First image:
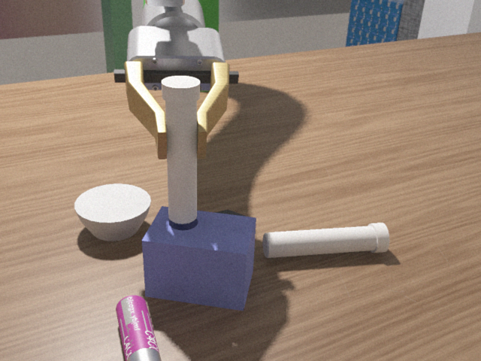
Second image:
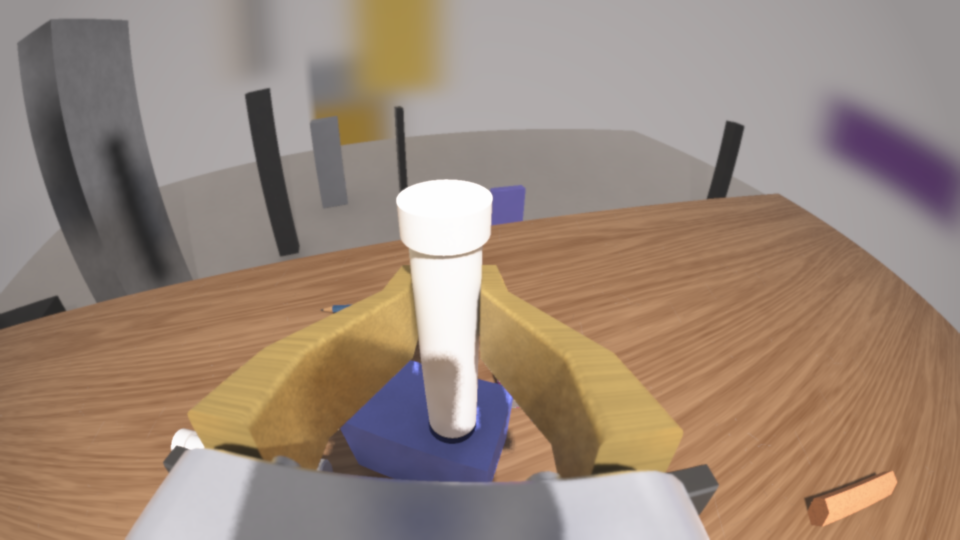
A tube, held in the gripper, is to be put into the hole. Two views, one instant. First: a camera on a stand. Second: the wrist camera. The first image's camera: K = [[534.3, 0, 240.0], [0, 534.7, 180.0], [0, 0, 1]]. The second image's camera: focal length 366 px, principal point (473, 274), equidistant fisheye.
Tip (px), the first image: (182, 217)
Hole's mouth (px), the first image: (183, 222)
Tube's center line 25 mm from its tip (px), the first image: (182, 187)
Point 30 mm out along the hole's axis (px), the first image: (182, 186)
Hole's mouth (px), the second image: (452, 423)
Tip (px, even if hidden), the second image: (452, 419)
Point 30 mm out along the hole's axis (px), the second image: (450, 383)
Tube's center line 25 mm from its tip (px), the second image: (451, 385)
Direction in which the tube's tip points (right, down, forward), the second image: [-0.02, 0.82, 0.58]
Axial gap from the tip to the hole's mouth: 4.3 mm
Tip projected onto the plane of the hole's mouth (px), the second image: (453, 424)
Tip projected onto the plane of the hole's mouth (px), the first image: (182, 222)
